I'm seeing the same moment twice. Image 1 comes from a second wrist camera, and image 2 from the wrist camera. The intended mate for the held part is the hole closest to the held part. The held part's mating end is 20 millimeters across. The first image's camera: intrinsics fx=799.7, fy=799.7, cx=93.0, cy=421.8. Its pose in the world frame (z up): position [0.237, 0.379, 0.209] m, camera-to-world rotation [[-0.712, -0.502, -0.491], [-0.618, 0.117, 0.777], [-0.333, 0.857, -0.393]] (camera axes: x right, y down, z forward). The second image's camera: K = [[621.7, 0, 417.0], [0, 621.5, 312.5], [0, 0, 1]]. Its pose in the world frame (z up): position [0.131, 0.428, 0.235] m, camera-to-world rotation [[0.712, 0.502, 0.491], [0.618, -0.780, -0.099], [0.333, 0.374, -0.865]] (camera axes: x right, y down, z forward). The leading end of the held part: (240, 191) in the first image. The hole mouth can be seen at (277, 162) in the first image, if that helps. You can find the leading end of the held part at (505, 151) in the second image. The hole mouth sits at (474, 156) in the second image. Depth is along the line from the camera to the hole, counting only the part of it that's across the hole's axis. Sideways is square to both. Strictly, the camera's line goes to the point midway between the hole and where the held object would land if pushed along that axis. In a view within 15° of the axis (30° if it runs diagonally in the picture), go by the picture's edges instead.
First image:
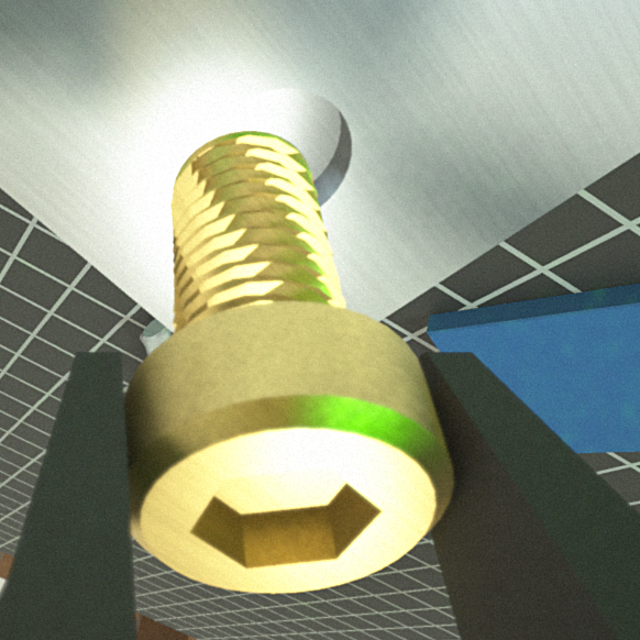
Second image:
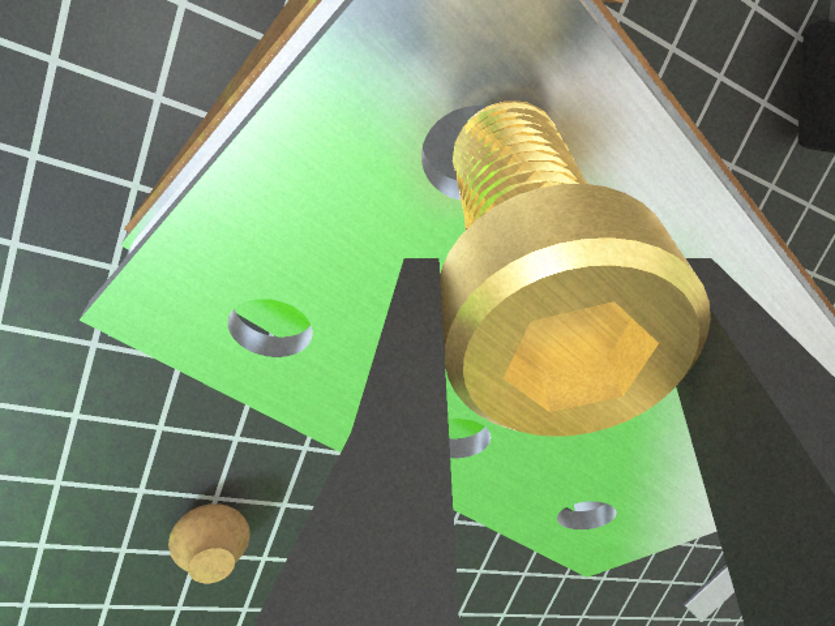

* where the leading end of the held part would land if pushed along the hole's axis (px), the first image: (237, 180)
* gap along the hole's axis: 3.2 mm

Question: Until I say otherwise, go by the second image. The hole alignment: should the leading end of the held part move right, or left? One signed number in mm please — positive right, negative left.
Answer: -5.7

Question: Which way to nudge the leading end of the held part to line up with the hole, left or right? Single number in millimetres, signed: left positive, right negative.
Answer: 5.7
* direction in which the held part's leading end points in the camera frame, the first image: [0.05, -0.75, 0.65]
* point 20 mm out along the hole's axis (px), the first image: (304, 238)

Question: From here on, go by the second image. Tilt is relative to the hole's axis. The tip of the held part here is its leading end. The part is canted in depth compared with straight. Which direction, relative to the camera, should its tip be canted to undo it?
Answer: Toward the camera

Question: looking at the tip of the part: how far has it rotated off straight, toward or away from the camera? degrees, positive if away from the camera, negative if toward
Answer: +4°

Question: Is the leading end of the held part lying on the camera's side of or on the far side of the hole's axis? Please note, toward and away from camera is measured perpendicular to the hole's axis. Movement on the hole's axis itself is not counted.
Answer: camera's side
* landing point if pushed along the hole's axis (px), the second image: (503, 142)
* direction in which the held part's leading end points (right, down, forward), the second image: [-0.05, -0.64, 0.77]
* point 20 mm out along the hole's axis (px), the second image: (482, 218)
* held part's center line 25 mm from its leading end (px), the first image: (256, 310)
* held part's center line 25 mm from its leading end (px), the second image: (530, 223)

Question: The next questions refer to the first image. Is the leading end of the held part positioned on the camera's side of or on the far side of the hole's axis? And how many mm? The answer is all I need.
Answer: 0.5 mm to the far side

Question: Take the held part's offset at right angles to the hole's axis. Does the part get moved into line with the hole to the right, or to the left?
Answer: right

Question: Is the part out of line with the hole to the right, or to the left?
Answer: left
